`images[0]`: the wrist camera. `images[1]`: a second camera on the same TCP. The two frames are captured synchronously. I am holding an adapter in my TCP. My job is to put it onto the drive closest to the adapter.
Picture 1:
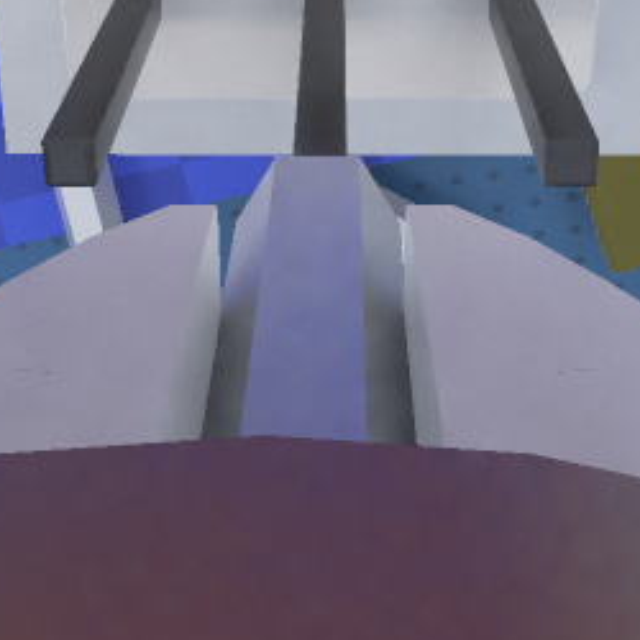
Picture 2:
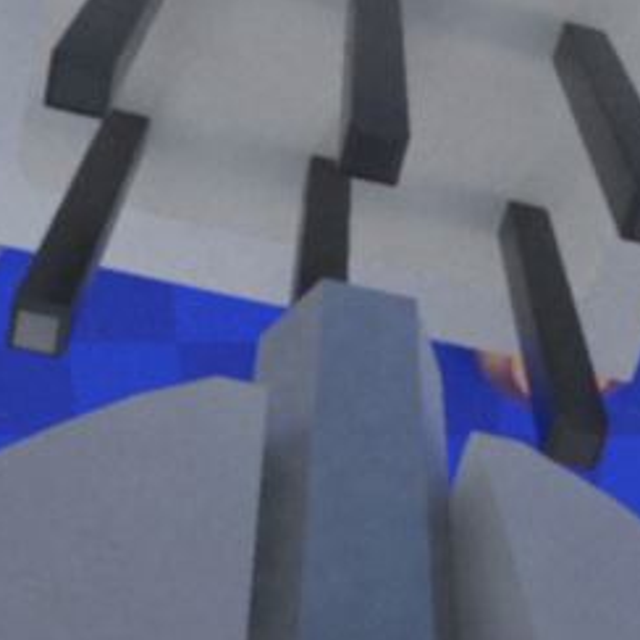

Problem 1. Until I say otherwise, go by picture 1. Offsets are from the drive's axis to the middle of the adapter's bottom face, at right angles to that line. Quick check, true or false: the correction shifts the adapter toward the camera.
False
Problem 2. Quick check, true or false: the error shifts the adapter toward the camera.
True
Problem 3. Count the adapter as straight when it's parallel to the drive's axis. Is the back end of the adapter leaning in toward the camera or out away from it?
toward
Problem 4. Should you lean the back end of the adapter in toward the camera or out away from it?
away
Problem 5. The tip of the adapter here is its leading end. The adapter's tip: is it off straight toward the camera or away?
Away, by 2°.
